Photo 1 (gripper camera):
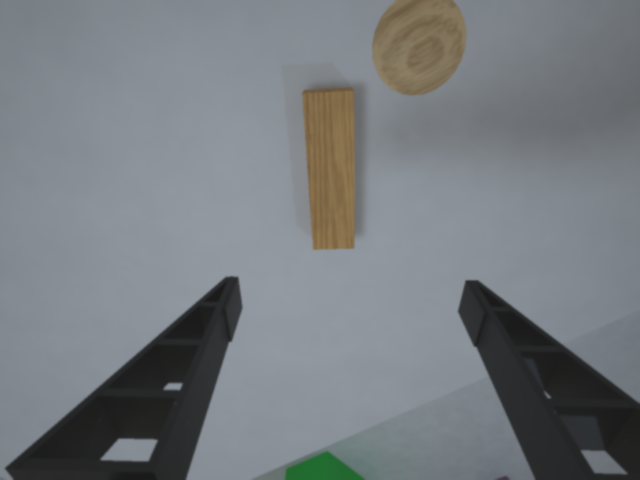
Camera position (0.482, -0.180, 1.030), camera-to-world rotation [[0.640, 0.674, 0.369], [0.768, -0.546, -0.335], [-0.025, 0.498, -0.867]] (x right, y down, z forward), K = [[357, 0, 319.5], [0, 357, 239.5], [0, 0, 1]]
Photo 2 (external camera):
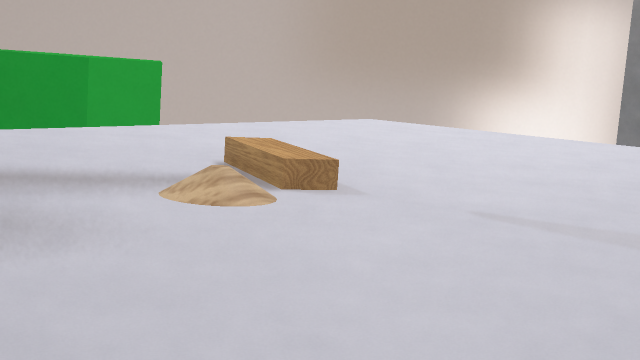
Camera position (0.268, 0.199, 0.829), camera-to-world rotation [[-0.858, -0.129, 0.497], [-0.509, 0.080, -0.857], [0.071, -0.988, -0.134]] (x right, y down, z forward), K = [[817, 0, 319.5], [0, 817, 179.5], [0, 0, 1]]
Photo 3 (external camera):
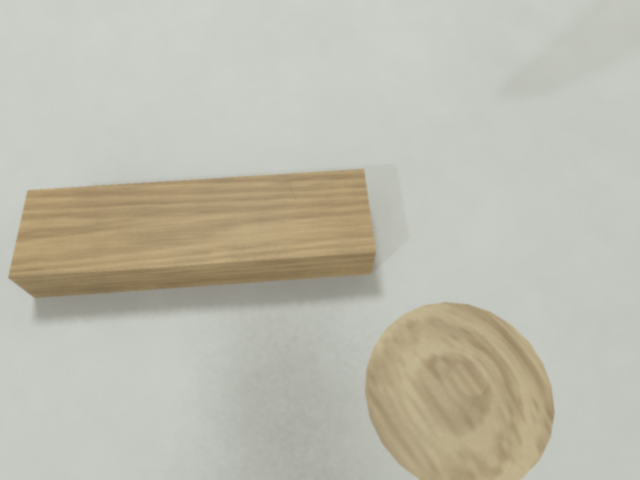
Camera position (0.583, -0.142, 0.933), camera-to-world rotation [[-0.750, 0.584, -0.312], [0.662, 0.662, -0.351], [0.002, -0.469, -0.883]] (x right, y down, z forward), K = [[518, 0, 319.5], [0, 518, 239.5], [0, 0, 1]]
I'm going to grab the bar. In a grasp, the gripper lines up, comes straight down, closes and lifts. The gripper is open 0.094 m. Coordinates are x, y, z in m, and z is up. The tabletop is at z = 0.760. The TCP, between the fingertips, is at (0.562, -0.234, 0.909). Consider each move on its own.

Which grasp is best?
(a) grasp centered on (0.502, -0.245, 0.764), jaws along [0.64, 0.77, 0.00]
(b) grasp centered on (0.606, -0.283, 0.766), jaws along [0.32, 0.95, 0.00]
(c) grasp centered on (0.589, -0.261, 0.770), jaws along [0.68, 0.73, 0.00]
(c)

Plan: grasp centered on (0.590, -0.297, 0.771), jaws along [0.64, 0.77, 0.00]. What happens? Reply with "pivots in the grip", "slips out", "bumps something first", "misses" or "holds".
slips out

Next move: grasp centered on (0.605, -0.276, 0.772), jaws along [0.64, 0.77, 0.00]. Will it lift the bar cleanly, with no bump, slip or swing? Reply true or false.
true

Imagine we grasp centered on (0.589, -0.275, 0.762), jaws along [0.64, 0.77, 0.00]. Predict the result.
It's held firmly, and lifts cleanly.

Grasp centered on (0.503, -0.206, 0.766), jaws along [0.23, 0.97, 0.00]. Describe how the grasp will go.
A finger hits the cone on the way in.

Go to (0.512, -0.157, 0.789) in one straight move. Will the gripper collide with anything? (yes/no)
no
